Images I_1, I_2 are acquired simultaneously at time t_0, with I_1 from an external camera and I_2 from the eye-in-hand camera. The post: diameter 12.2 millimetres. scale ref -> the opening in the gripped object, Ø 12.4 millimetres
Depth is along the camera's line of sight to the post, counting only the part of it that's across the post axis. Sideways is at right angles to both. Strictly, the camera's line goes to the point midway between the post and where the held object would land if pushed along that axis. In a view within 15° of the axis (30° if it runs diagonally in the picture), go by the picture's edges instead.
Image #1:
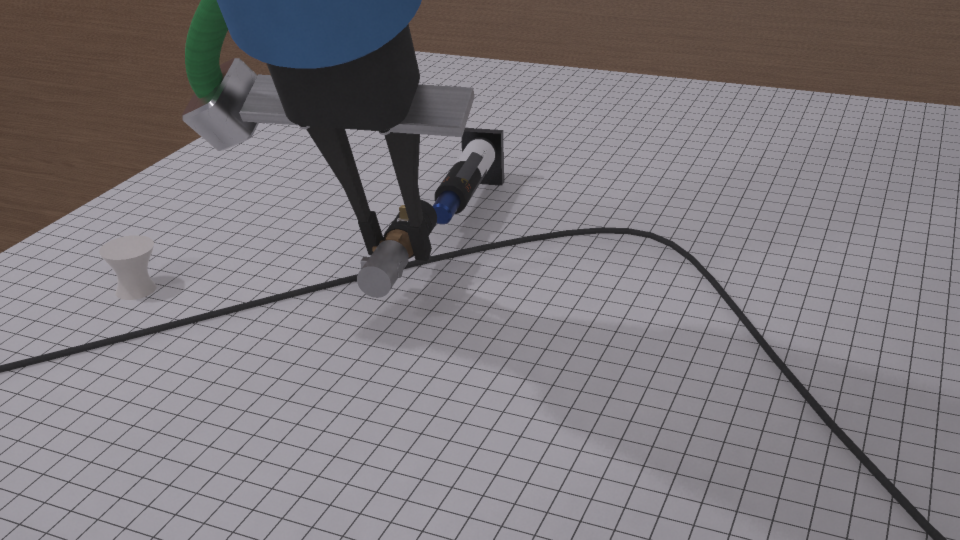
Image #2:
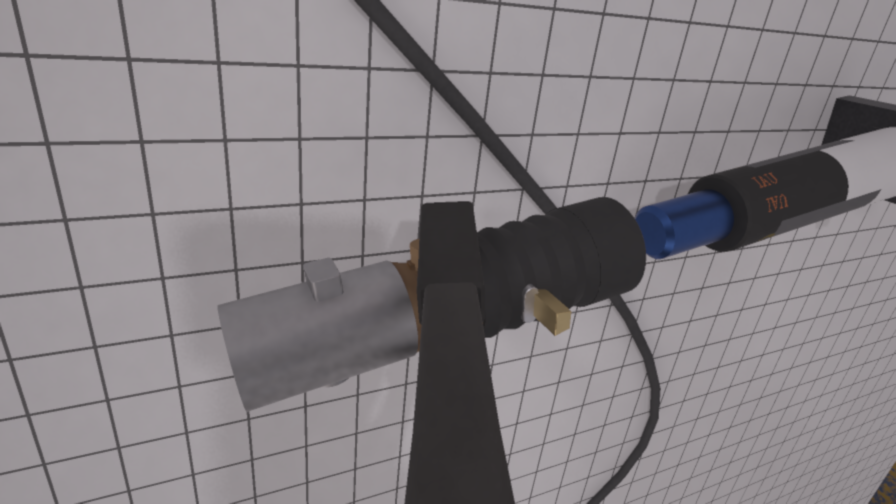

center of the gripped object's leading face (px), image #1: (419, 215)
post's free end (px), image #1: (440, 215)
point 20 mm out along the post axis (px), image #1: (429, 232)
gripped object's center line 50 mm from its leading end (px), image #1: (387, 261)
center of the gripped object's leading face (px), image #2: (611, 244)
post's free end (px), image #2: (649, 233)
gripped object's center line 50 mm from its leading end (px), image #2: (361, 319)
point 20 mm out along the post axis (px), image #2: (573, 256)
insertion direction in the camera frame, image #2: [0.91, -0.25, 0.34]
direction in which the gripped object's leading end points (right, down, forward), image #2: [0.91, -0.25, 0.34]
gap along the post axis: 17.2 mm
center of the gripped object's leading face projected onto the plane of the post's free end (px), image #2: (679, 224)
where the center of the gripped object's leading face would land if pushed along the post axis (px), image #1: (429, 201)
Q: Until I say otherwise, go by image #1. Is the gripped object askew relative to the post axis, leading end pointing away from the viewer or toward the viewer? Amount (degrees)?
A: 0°
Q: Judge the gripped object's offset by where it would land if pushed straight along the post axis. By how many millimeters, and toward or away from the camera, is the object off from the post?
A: 3.2 mm toward the camera.
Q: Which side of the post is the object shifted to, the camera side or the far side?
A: The camera side, 3.2 mm.
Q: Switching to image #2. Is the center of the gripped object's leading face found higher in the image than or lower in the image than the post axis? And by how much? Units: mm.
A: 0.0 mm
